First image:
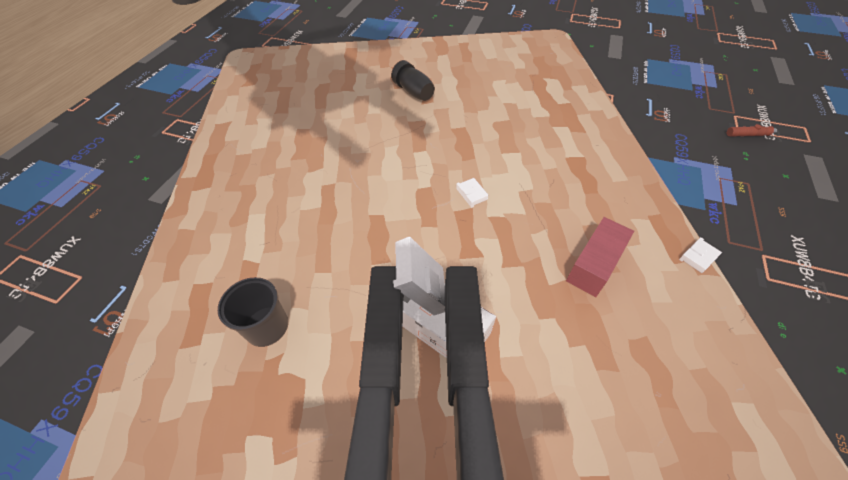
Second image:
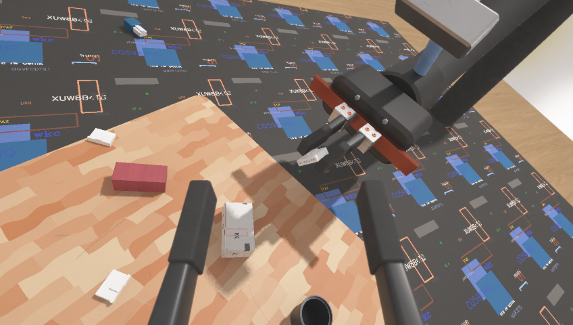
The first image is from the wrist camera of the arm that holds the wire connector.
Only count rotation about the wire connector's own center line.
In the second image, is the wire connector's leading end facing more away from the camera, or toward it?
toward
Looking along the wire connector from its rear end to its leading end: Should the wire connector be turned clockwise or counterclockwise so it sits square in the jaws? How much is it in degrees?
clockwise, 30°
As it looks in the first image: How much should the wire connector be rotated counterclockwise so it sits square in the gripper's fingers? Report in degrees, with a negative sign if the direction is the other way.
-30
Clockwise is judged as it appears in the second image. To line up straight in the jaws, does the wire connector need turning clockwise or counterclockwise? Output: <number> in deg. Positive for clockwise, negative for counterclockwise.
-30
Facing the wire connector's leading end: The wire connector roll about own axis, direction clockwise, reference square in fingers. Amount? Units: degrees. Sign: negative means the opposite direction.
+30
